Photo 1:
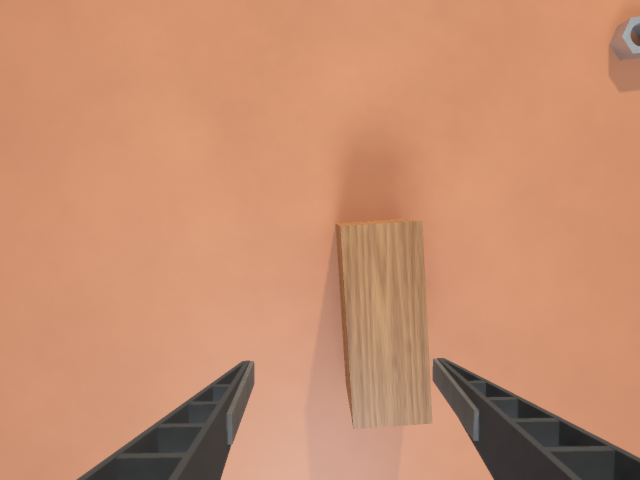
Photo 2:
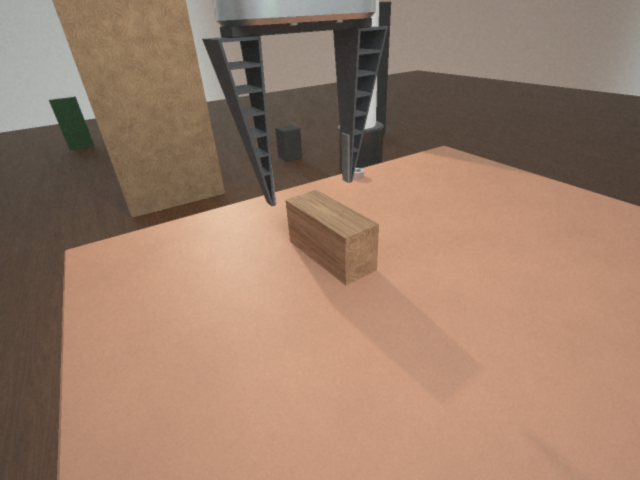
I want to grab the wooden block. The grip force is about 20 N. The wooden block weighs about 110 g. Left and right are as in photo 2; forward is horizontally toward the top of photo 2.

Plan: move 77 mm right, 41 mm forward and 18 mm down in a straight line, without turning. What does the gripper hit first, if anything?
Nothing
